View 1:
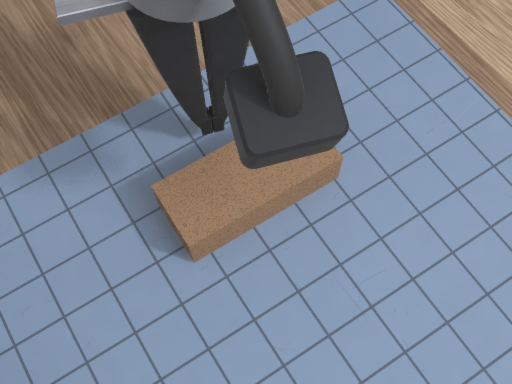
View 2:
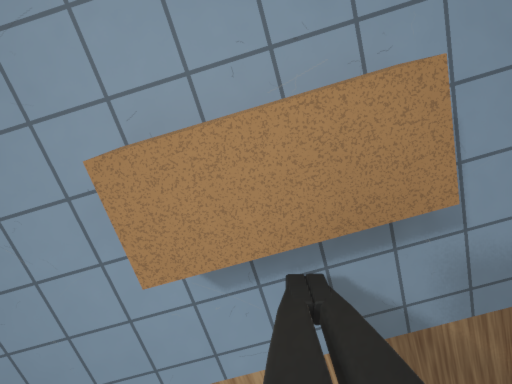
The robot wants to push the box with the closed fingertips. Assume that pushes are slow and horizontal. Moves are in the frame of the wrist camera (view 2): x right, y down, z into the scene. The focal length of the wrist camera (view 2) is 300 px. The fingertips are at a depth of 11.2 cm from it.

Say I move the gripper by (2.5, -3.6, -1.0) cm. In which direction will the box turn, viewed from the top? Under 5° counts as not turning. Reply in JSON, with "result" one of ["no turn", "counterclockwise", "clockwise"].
{"result": "counterclockwise"}

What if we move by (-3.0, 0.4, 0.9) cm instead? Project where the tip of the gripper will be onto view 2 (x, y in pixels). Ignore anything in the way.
(224, 287)

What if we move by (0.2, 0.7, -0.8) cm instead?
(312, 310)

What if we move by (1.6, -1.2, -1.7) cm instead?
(363, 263)

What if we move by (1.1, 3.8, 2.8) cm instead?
(319, 347)
